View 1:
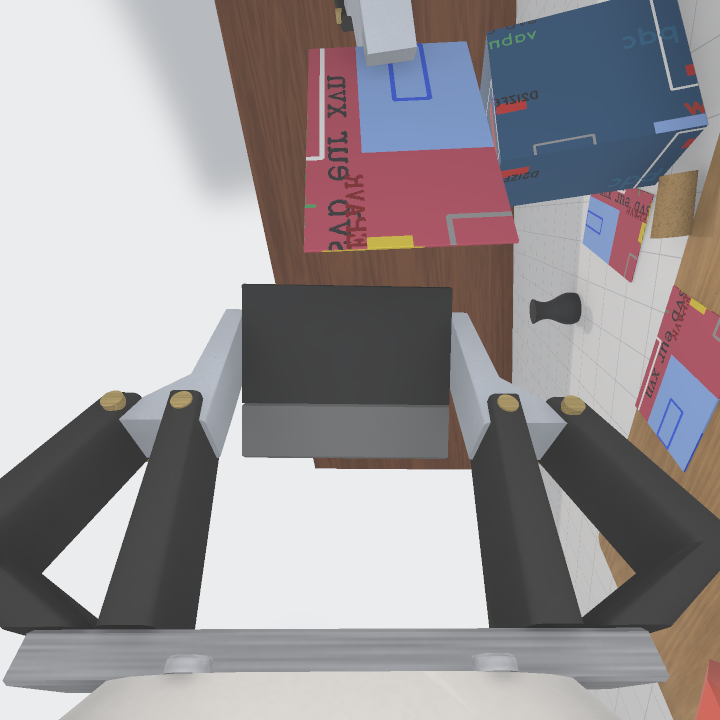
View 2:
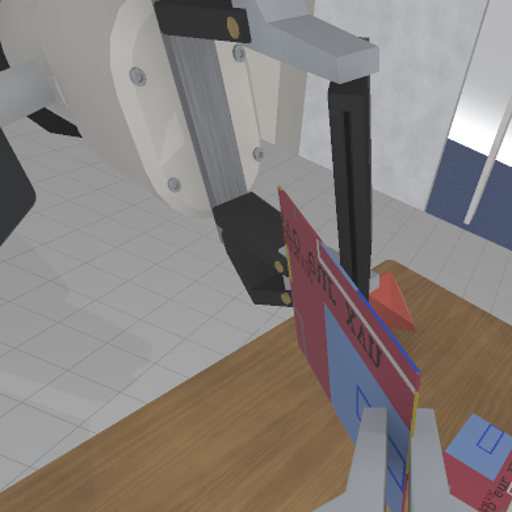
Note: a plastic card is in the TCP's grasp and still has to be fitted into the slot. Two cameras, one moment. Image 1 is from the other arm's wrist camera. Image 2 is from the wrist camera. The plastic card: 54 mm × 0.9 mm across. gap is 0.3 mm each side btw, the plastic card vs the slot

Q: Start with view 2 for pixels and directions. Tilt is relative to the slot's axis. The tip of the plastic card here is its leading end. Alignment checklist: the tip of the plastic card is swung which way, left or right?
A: left
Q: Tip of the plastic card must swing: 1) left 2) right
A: 2
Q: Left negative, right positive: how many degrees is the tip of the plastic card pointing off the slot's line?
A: -24°
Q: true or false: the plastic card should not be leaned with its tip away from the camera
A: true
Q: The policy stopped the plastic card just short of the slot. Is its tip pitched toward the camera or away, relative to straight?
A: Its tip is pitched away from the camera.
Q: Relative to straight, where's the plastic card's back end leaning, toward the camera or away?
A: It's leaning toward the camera.
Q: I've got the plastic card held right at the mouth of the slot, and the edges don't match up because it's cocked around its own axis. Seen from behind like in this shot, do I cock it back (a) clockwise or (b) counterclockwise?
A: b
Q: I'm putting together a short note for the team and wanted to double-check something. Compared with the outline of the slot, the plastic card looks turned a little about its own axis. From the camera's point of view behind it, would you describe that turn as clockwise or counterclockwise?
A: Clockwise
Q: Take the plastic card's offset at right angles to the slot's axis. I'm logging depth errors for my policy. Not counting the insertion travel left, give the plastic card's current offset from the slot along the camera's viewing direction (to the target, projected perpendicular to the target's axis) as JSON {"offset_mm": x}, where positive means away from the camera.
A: {"offset_mm": 20}
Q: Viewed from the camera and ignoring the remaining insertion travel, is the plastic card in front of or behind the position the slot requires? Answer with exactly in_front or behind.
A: behind
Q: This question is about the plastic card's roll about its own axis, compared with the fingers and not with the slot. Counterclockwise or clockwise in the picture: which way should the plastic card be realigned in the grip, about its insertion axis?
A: counterclockwise
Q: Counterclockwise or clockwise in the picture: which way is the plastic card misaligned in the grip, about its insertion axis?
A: clockwise
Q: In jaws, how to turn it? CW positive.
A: -3°
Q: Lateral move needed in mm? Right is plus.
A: 16 mm
